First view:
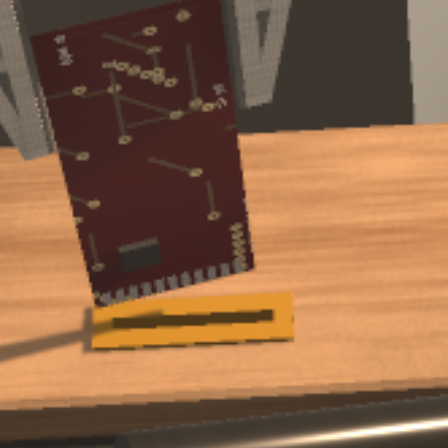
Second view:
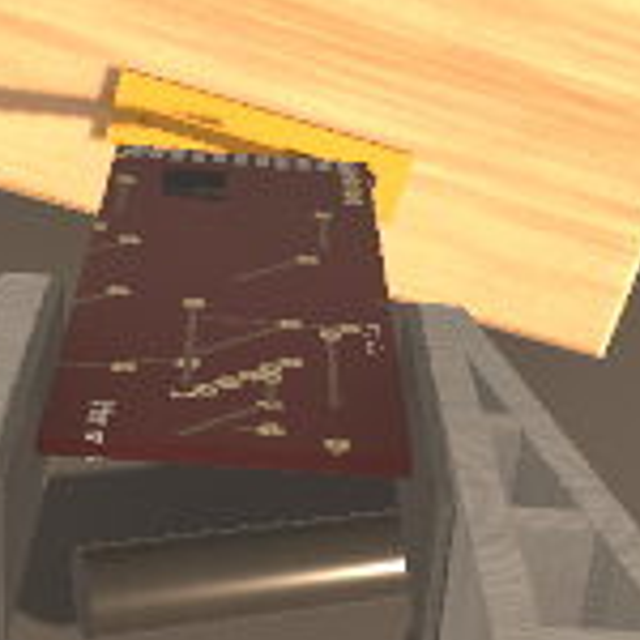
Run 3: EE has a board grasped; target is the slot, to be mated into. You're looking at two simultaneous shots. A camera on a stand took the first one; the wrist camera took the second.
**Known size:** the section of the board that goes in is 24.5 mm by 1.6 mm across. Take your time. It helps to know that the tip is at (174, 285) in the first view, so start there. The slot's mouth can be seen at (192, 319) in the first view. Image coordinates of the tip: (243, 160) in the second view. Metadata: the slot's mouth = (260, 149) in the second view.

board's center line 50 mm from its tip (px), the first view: (139, 92)
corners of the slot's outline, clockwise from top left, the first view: (111, 318), (273, 309), (274, 321), (111, 330)
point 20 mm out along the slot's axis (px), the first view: (180, 252)
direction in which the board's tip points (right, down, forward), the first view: [0.08, 0.63, 0.77]
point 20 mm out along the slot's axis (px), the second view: (258, 212)
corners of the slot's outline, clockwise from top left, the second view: (143, 105), (378, 174), (372, 193), (138, 124)
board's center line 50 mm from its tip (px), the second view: (231, 359)
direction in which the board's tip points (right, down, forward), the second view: [-0.05, -0.48, 0.87]
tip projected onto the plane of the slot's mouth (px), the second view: (244, 135)
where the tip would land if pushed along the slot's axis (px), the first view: (180, 314)
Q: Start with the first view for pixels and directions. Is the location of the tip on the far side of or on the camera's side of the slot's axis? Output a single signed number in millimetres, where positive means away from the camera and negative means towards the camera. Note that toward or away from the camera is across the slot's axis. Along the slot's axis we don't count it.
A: 1
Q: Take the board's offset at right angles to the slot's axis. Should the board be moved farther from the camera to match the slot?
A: No
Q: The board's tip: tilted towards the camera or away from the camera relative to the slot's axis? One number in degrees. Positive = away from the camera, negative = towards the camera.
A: 0
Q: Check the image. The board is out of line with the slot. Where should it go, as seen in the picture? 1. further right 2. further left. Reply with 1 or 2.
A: 1
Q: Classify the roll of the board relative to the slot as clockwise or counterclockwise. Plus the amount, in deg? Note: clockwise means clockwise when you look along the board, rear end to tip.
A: counterclockwise, 12°
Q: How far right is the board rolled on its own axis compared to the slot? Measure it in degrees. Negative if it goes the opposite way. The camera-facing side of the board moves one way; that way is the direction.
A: 12
